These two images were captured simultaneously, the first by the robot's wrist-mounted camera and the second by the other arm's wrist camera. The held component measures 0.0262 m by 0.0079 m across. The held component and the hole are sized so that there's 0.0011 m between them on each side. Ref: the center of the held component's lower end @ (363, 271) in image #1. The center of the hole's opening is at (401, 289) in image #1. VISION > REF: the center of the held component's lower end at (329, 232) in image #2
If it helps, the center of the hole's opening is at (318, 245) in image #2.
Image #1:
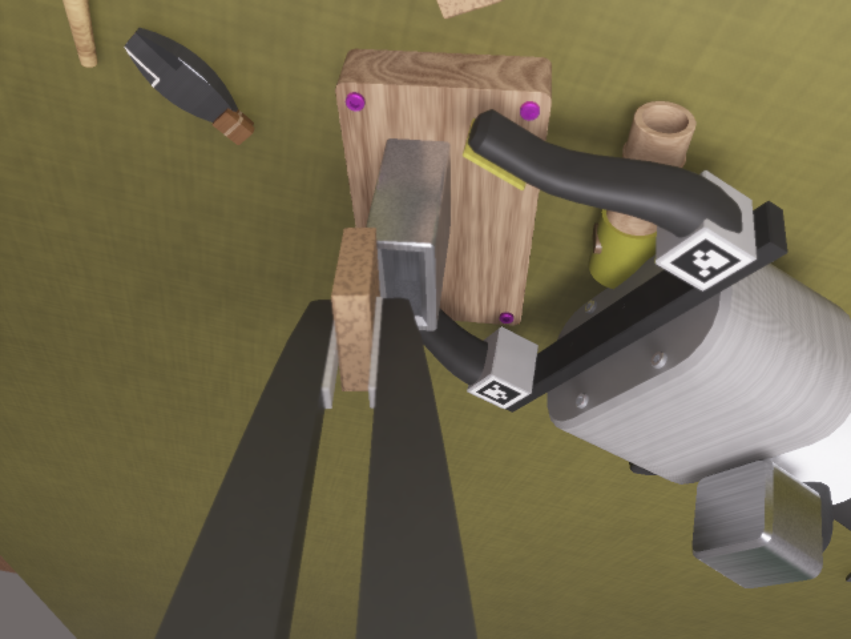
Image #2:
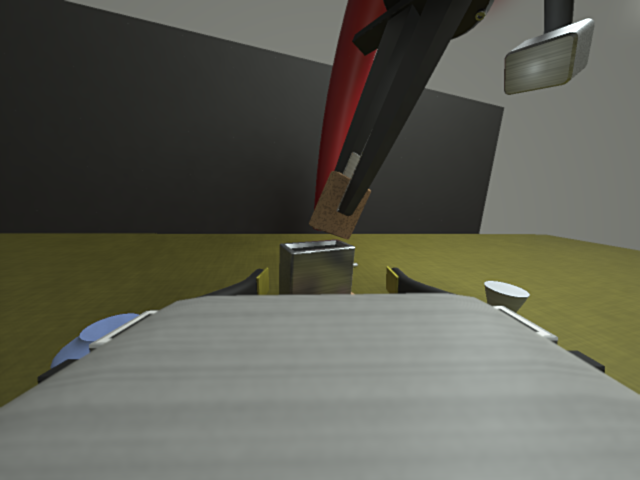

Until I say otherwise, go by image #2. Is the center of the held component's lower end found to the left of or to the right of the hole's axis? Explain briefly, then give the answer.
Leading end at (329, 232), hole at (318, 245)
Gap along the axis ≈ 4.6 mm
Pushed straight in, it lands at (328, 240)
Its miss has a component of 10.3 px to the right
Scale that way ≈ 1.75 px/mm
Offset = 10.3 / 1.75 = 5.9 mm
=> Right
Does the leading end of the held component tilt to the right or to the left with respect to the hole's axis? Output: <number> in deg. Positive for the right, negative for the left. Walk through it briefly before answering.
Leading end at (329, 232)
10 mm back along its center line: (336, 217)
If it were straight, that would be at (330, 216)
The difference has a component of 5.9 px to the right
At about 1.69 px/mm, that's 5.9 / 1.69 = 3.5 mm
Its rear end leans asin(3.5 / 10) = 20° that way, so its leading end points to the left
=> -20
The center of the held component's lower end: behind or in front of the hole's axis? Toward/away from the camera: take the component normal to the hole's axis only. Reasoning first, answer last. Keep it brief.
Image #2: leading end at (329, 232), hole at (318, 245)
Image #1: leading end at (363, 271), hole at (401, 289)
Let g be the gap along the axis, d the offset away from image #2's camera, and s the offset to the right in image #2
s ≈ 5.9 mm
In image #2 it looks 7.8 mm out along the axis: 0.97 g + 0.25 d - 0.01 s = 7.8
In image #1 it looks -10.5 mm across the axis (right is positive): -0.94 d + 0.34 s = -10.5
Solving: g = 4.7 mm, d = 13.3 mm
=> Behind
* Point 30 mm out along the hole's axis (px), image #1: (384, 381)
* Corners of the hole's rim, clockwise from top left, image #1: (379, 253), (417, 256), (421, 321), (387, 319)
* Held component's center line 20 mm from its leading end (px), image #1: (358, 314)
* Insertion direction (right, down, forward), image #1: [0.12, -0.79, 0.60]
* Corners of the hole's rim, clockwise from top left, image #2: (289, 244), (335, 241), (344, 245), (297, 249)
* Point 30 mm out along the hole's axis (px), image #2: (320, 188)
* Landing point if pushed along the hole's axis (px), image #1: (366, 258)
